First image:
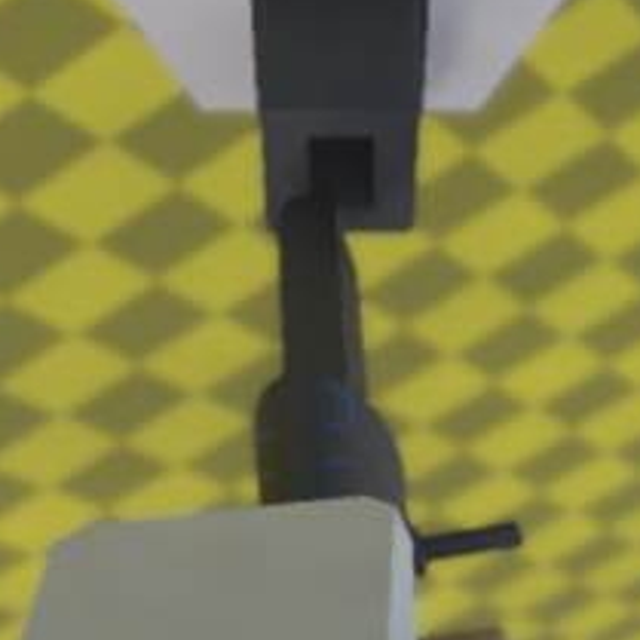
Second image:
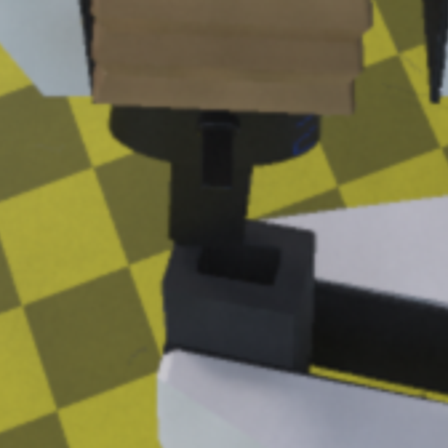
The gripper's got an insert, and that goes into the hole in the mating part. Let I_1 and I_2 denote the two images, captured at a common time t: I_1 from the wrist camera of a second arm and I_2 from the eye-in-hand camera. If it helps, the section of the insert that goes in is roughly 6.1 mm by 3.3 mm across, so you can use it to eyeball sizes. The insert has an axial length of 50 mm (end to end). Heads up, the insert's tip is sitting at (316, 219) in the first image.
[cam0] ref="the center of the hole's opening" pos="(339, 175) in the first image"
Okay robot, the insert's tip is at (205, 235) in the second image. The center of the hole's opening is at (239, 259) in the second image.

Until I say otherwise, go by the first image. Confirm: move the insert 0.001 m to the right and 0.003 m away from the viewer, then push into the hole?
Not yet. That move goes the wrong way. Tilt the insert's tail end 3 deg to the left and 5 deg away from the viewer, pivoting on its tip. Twist it 13 deg clockwise, as seen from its tail end. Move the insert 0.001 m to the right and 0.003 m toward the viewer. Then push it straight in.
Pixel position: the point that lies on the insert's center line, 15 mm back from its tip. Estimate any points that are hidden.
(330, 455)
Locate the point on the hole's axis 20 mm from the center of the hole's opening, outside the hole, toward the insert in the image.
(339, 521)
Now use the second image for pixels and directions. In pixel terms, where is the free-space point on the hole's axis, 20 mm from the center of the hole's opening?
(235, 102)
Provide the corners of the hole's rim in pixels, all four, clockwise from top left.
(205, 235), (282, 249), (273, 285), (195, 270)
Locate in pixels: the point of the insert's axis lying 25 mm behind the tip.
(222, 50)
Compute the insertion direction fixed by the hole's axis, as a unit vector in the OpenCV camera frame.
[0.01, 0.64, 0.77]
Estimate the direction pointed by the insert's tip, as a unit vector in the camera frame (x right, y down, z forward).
[-0.06, 0.58, 0.81]
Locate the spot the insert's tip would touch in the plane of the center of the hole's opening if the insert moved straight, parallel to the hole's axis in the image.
(205, 240)
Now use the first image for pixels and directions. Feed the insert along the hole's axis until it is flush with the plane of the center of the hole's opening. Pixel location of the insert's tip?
(316, 208)
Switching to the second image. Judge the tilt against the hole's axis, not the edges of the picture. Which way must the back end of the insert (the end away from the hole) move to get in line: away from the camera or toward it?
Away from the camera
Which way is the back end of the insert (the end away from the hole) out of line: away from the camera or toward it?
Toward it
